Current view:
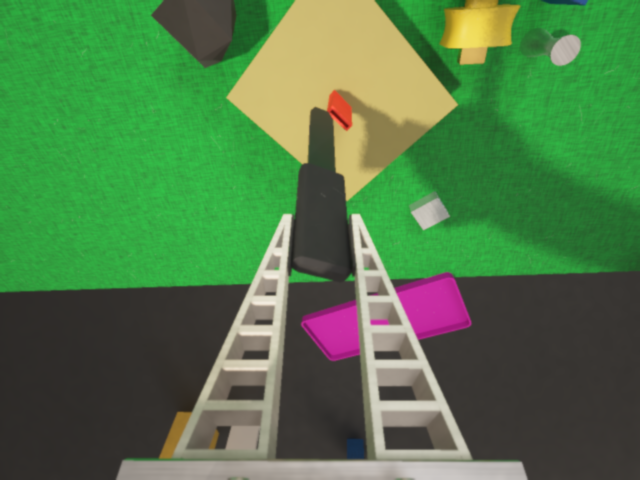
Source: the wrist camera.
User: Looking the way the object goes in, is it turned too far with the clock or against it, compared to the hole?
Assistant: Against it
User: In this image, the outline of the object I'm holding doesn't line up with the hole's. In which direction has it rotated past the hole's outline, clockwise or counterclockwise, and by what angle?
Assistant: Counterclockwise, 20°.
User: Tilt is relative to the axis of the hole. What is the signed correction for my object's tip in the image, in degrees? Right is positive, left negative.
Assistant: 4°
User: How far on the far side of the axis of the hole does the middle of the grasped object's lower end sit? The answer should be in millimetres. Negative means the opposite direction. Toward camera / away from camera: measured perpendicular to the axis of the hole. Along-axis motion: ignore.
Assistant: -8
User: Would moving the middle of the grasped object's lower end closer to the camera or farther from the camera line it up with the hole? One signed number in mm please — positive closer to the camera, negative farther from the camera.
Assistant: -8
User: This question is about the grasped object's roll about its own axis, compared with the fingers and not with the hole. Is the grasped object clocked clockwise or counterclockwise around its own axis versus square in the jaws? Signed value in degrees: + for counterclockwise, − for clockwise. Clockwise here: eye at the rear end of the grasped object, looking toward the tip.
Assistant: -22
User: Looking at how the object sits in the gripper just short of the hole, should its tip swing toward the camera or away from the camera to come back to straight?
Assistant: Its tip should swing 11° away from the camera.
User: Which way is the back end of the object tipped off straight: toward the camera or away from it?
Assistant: The back end is tipped away from the camera.
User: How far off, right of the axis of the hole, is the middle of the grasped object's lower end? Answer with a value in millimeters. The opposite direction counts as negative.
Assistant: -13
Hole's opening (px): (339,119)
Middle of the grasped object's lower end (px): (321,109)
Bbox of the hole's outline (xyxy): [329, 109, 349, 128]
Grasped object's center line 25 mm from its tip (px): (321,129)
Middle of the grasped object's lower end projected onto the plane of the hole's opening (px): (322,105)
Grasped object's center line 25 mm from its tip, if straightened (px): (319,121)
